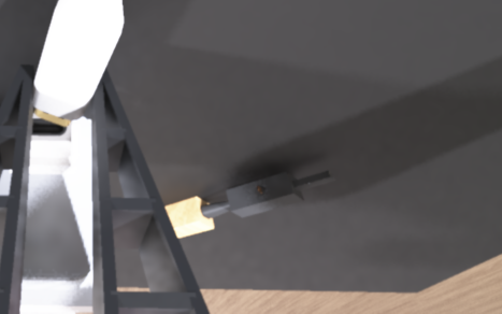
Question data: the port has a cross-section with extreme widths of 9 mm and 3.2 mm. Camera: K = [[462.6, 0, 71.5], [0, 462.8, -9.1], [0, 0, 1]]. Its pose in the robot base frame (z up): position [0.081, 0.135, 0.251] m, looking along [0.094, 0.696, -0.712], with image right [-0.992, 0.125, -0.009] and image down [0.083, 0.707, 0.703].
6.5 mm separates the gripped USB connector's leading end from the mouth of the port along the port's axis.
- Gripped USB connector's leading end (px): (52, 117)
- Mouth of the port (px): (44, 127)
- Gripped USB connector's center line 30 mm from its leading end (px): (84, 30)
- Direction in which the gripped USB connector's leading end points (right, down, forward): [-0.22, 0.70, 0.69]
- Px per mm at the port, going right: 4.3
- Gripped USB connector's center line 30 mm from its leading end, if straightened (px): (52, 28)
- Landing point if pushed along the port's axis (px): (52, 132)
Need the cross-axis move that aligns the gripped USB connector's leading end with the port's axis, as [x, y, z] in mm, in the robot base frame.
[1.8, -0.3, -1.2]
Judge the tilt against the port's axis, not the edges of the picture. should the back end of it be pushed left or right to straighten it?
left
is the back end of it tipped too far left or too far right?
right
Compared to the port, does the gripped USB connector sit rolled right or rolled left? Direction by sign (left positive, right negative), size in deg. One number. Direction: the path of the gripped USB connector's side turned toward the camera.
14
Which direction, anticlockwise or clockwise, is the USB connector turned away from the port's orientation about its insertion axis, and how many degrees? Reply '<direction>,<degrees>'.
clockwise,14
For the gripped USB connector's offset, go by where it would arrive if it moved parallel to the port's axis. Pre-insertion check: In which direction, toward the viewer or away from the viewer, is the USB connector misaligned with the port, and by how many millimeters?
Toward the viewer, 1 mm
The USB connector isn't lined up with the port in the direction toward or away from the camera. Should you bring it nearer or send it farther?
Farther
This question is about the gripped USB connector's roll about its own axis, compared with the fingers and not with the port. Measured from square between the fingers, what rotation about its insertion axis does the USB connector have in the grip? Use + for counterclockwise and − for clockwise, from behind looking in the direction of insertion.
-14°
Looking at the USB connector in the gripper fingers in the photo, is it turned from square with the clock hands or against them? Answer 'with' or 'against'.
with
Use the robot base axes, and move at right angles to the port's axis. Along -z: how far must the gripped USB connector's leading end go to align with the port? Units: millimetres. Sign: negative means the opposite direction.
1
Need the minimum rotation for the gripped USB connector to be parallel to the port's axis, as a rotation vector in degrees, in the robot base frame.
[0, 0, 11]
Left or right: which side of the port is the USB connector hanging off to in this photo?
right
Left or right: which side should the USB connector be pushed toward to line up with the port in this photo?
left
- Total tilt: 11°
